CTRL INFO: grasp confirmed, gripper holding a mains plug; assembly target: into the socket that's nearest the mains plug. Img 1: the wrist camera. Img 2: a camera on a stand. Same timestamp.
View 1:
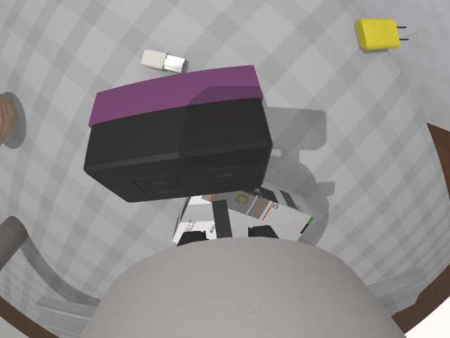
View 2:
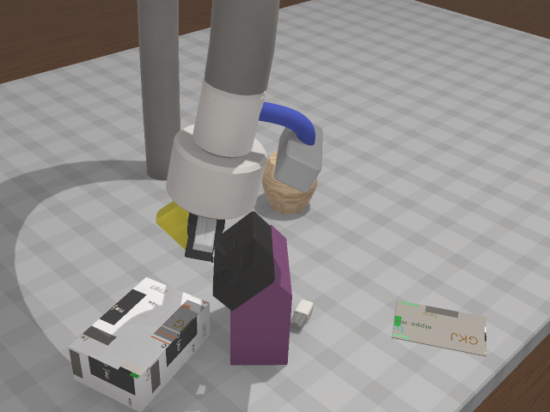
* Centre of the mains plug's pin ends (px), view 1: [219, 205]

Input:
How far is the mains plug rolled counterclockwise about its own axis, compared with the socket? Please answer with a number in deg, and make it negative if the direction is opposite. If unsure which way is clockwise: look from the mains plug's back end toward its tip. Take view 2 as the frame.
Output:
-2
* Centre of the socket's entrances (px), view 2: [229, 268]

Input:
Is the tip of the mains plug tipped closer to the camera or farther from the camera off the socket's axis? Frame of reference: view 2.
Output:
Farther

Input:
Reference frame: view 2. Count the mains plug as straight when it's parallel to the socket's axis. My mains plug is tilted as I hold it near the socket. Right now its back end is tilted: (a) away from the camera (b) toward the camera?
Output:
b
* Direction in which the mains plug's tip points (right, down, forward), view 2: [0.58, 0.63, 0.51]
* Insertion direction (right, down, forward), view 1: [-0.10, -0.91, 0.40]

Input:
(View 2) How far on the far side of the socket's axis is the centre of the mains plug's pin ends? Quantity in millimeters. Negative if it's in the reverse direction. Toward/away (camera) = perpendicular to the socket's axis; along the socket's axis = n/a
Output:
3.2

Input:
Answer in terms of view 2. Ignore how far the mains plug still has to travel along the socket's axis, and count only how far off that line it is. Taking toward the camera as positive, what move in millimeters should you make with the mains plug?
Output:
3.2 mm
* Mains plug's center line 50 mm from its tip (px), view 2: [179, 218]
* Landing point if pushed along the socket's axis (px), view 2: [229, 265]
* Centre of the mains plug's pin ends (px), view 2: [219, 256]
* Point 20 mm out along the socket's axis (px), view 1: [229, 221]
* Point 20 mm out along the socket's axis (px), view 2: [212, 253]
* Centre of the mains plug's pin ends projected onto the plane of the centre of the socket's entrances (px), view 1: [217, 181]
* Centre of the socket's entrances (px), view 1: [224, 180]

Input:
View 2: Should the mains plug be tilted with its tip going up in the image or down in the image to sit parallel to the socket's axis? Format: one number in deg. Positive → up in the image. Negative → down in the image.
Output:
3

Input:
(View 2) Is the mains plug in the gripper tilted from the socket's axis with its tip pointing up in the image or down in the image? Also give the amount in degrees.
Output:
Down, 3°
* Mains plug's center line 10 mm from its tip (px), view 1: [223, 226]
